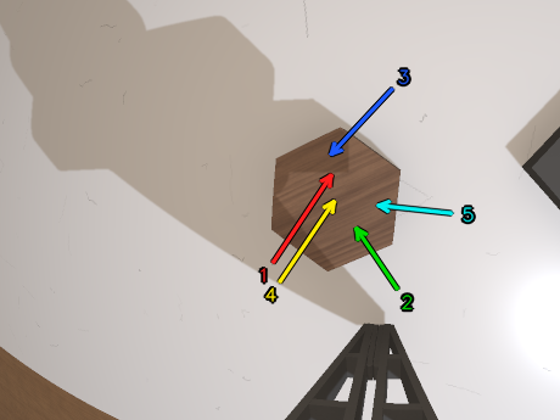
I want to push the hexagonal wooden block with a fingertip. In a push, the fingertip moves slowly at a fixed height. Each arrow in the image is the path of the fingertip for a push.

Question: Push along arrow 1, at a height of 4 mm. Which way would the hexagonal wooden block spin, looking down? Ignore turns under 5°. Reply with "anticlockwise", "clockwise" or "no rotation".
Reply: clockwise
